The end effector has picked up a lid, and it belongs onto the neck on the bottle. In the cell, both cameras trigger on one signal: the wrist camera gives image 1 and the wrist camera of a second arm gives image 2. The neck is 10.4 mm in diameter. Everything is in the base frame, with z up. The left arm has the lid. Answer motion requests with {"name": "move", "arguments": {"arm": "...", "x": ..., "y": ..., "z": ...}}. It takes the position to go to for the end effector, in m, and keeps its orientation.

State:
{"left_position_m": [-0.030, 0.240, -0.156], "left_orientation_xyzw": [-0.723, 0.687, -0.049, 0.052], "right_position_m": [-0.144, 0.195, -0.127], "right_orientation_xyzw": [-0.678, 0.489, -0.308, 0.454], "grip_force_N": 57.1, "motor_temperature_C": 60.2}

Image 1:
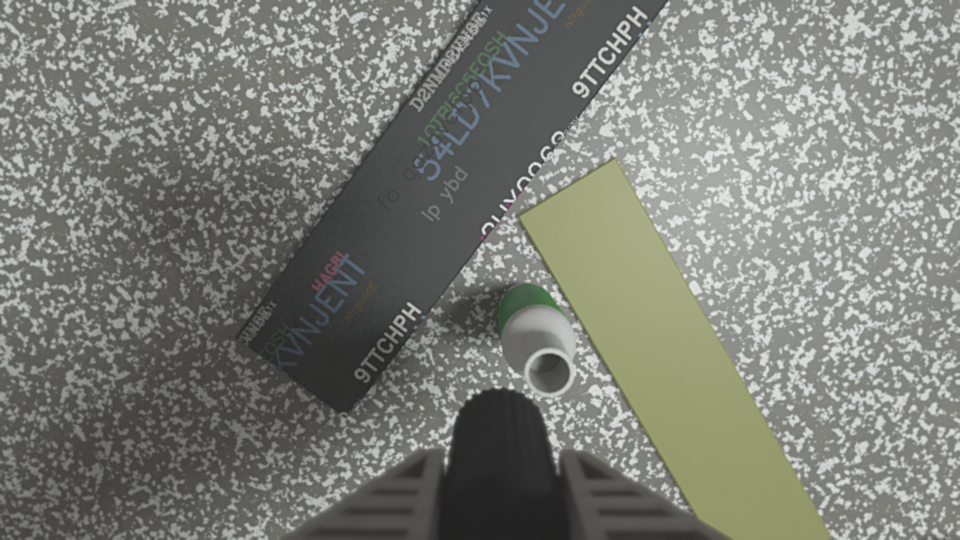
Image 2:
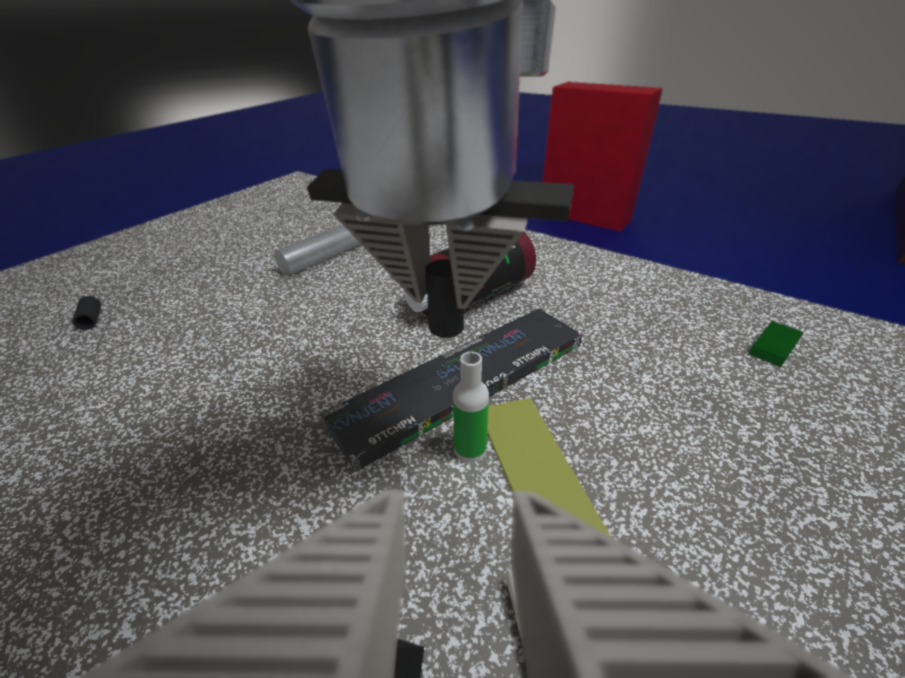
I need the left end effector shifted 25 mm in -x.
{"name": "move", "arguments": {"arm": "left", "x": -0.055, "y": 0.240, "z": -0.156}}
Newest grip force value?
57.1 N
